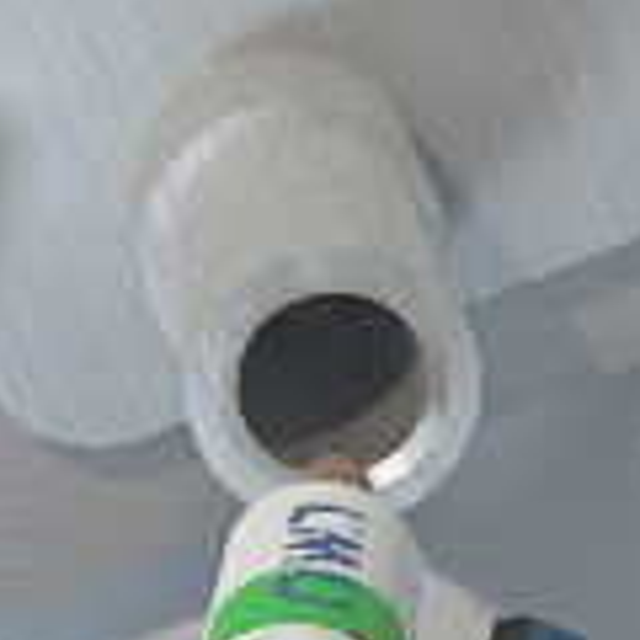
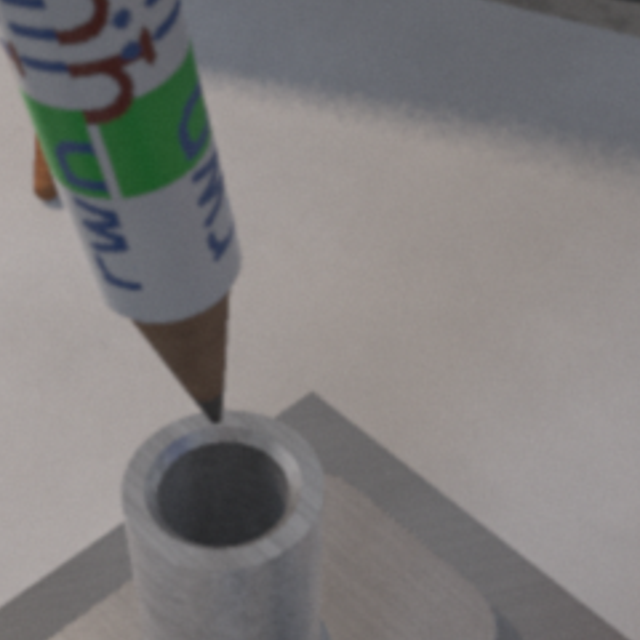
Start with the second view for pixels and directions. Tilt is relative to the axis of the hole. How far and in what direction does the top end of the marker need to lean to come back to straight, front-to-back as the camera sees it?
4° away from the camera
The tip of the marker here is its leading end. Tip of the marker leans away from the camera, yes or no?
Yes
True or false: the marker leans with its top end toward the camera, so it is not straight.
True
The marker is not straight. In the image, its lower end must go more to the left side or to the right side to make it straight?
left
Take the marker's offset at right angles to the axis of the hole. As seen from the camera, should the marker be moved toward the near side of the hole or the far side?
far
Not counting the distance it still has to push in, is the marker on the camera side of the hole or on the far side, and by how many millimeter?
On the camera side, 0.6 mm.
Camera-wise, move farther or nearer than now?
Farther
